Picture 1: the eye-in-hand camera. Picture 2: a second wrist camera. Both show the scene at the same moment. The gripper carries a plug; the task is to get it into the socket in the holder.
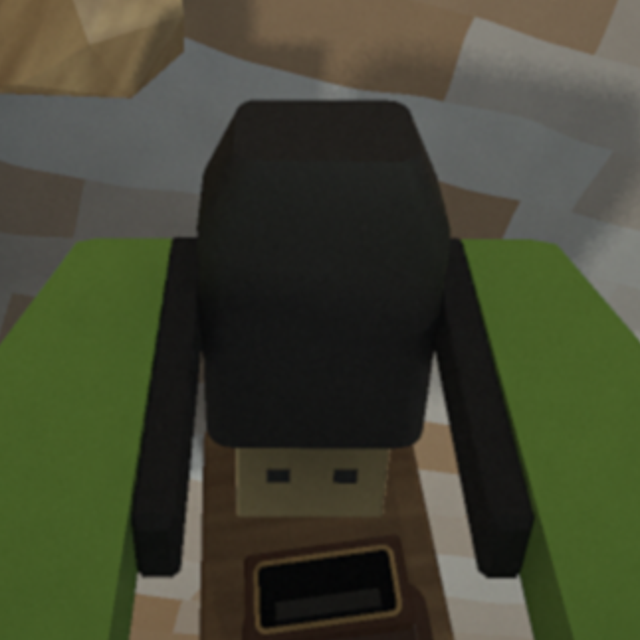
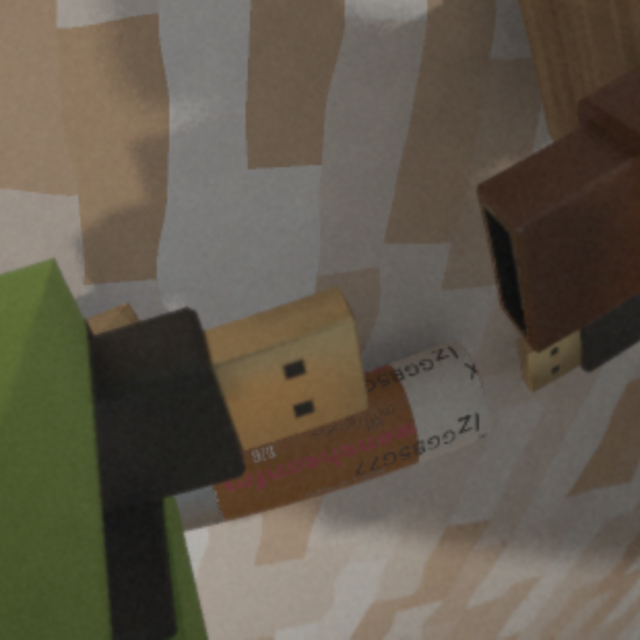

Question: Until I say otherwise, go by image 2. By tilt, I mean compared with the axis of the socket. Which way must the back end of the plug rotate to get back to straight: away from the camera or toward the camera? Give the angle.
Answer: Away from the camera, 6°

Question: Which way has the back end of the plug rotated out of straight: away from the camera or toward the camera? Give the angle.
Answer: Toward the camera, 6°

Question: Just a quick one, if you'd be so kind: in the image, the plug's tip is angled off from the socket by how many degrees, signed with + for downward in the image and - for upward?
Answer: +5°

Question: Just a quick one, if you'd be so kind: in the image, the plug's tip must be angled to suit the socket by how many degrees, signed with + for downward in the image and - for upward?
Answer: -5°
